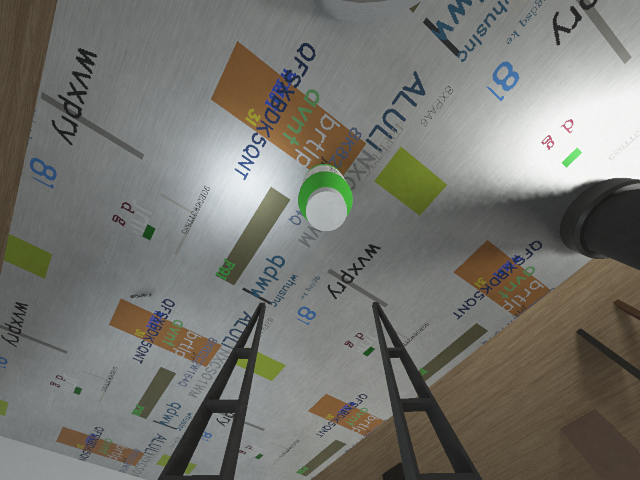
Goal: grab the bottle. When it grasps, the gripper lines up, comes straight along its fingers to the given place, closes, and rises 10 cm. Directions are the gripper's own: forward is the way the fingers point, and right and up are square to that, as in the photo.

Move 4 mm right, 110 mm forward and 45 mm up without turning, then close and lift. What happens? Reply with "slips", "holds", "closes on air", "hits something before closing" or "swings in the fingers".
slips

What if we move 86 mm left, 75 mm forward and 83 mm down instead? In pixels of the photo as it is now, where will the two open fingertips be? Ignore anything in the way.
[207, 294] and [267, 294]

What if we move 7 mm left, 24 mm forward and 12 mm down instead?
[264, 287] and [354, 286]

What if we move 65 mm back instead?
[236, 445] and [402, 443]

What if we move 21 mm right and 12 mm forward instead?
[301, 288] and [401, 288]

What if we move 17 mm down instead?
[269, 320] and [368, 320]

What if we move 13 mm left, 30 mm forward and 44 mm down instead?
[262, 308] and [341, 307]

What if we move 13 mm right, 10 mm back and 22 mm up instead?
[280, 294] and [406, 294]

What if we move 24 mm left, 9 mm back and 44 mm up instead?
[193, 261] and [335, 260]
